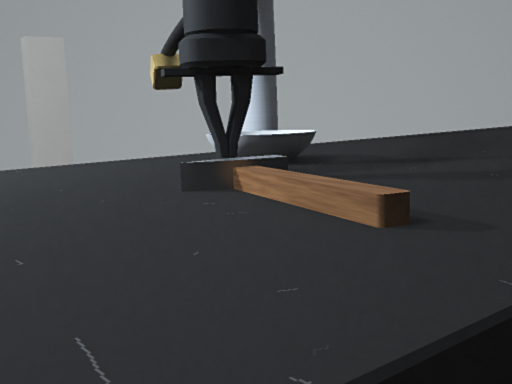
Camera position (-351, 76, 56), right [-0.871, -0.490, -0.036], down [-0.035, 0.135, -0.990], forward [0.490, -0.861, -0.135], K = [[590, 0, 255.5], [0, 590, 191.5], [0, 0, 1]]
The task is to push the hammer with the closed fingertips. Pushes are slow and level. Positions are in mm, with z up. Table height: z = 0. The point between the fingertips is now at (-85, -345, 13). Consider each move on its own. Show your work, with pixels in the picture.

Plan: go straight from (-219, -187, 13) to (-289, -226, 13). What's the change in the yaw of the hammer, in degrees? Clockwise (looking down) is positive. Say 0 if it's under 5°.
Center of mass: (249, 174)
Path: (285, 196) to (446, 191)
Looking along the push, its line passes 141 mm right of the center of mass.
Pushing on the right turns it counterclockwise.
Answer: -17

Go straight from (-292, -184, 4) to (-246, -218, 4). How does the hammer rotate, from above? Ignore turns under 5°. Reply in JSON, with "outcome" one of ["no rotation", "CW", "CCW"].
Center of mass: (249, 174)
Path: (432, 223) to (357, 206)
Looking along the push, its line passes 1 mm right of the center of mass.
That leaves almost no lever to turn it.
Answer: {"outcome": "no rotation"}

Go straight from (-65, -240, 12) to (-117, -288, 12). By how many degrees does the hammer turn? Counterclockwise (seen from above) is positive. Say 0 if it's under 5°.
Center of mass: (249, 174)
Path: (124, 178) to (222, 172)
Looking along the push, its line passes 1 mm left of the center of mass.
That leaves almost no lever to turn it.
Answer: 0
